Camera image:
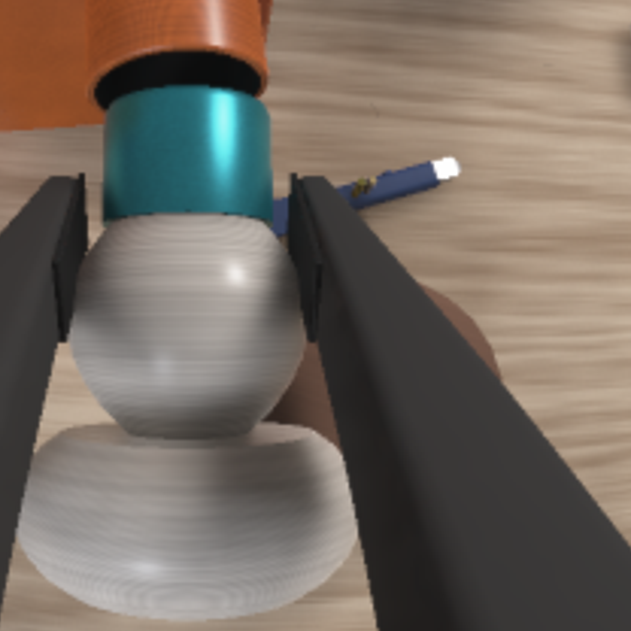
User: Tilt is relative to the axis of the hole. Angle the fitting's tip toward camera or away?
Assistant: away
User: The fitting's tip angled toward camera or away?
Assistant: toward
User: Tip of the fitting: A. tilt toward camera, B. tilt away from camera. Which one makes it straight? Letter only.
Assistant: B
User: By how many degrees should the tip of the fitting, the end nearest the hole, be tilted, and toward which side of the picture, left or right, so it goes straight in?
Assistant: 4.5° to the left
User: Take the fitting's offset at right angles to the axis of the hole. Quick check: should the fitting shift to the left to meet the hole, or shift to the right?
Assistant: It should shift to the left.
